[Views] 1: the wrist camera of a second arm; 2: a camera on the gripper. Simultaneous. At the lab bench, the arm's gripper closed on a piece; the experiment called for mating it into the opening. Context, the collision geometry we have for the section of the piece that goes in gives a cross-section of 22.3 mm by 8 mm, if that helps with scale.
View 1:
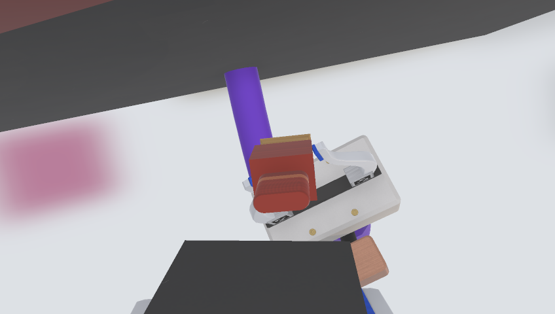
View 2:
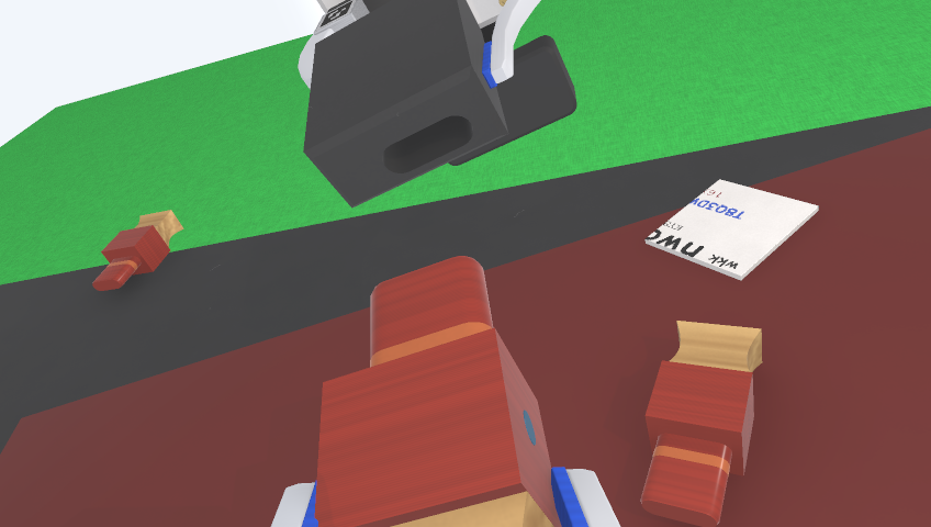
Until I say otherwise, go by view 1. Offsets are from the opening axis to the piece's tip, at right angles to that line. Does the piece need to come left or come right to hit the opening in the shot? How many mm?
Right, 3 mm
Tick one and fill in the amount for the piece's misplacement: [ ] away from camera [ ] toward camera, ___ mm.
Away from camera, 2 mm
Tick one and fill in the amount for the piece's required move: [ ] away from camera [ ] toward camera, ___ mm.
Toward camera, 2 mm
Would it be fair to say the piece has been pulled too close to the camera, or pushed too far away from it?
pushed
